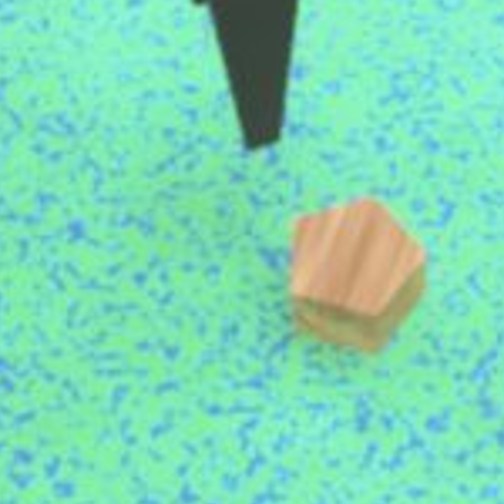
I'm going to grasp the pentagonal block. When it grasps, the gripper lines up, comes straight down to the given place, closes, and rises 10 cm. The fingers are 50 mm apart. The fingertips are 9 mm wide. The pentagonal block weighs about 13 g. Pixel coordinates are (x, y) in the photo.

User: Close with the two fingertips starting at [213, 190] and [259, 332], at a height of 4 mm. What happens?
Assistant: The fingers miss it, and close on air.
